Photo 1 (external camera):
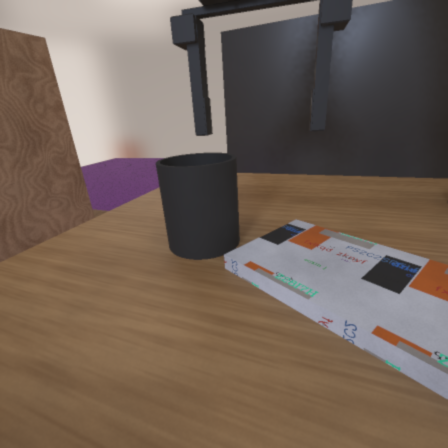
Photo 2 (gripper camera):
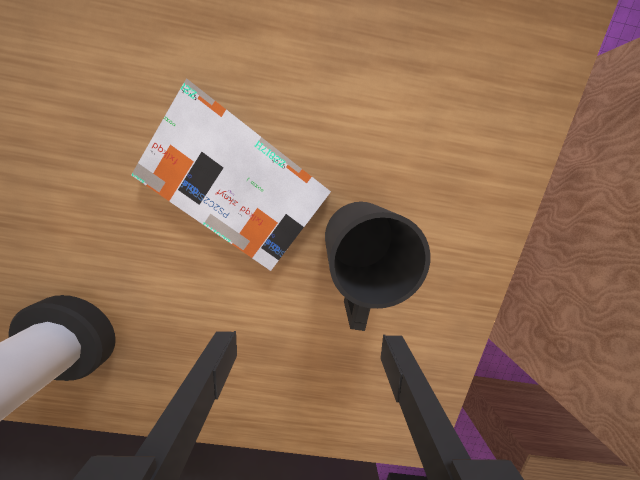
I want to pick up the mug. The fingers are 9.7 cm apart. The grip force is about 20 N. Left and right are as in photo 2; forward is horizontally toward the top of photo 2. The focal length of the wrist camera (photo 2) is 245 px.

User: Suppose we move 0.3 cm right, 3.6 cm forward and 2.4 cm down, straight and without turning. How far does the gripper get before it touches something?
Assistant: About 2.7 cm

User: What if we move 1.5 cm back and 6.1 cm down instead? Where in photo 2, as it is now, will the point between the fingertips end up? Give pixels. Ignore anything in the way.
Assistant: (311, 315)

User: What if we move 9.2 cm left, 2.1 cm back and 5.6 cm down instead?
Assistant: (210, 325)

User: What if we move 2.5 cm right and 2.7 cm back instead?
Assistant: (346, 377)

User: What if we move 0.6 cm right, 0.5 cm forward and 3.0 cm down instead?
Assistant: (318, 314)

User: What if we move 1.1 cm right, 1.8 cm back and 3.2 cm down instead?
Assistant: (324, 338)

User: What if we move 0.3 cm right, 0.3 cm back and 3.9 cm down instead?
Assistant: (314, 316)

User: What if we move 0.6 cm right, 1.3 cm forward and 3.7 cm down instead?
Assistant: (317, 300)
